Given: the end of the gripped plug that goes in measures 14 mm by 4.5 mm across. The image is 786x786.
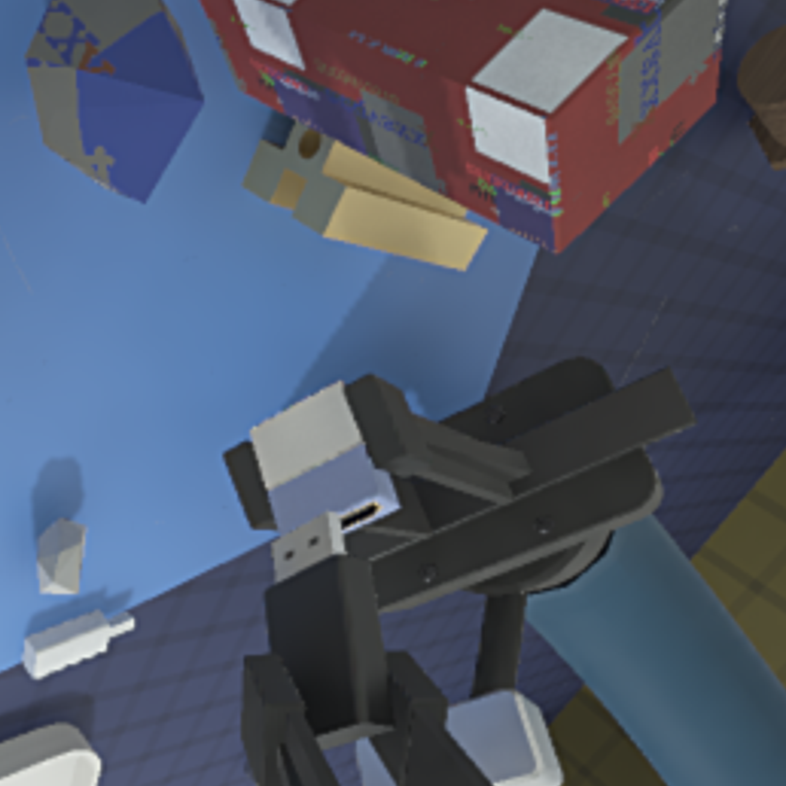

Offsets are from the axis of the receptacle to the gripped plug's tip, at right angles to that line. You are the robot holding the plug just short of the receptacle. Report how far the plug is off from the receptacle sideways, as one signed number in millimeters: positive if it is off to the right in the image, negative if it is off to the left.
-6 mm

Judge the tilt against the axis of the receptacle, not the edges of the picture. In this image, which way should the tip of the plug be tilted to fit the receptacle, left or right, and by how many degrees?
Left, 8 degrees

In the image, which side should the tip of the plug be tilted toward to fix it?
Left

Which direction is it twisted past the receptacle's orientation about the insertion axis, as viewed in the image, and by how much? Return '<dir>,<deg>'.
counterclockwise,20

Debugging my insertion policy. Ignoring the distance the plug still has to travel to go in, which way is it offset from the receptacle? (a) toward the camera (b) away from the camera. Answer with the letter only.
a
